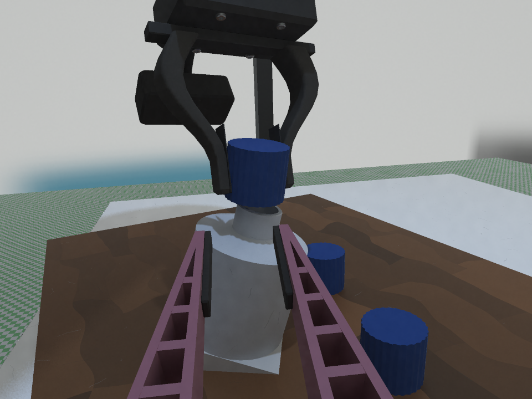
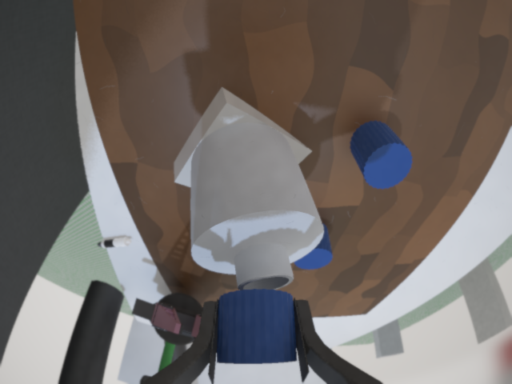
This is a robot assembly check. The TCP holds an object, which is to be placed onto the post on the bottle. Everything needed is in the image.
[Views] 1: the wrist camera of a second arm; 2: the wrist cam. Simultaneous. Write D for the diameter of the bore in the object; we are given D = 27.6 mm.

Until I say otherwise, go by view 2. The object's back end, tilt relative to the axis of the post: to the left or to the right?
Left
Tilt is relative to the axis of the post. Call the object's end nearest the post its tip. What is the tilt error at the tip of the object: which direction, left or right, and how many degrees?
Right, 8°
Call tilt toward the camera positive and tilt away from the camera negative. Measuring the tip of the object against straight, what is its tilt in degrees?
-2°
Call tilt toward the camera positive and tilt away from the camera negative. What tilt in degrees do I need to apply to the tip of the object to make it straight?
+2°
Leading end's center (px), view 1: (254, 196)
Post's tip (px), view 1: (260, 206)
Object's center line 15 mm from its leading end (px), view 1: (256, 169)
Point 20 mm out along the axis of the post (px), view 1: (268, 172)
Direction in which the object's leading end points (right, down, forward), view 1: [-0.10, 0.93, 0.34]
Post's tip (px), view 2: (266, 285)
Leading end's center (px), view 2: (255, 299)
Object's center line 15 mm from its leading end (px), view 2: (256, 332)
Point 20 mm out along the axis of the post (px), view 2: (274, 327)
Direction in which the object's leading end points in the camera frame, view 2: [0.00, -0.76, 0.65]
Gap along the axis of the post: 5.9 mm
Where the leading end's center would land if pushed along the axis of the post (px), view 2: (253, 287)
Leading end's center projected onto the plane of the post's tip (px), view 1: (251, 206)
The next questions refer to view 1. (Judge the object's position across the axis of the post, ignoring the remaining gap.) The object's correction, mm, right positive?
4.5 mm
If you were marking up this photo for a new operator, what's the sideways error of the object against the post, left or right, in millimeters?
Left, 4.5 mm
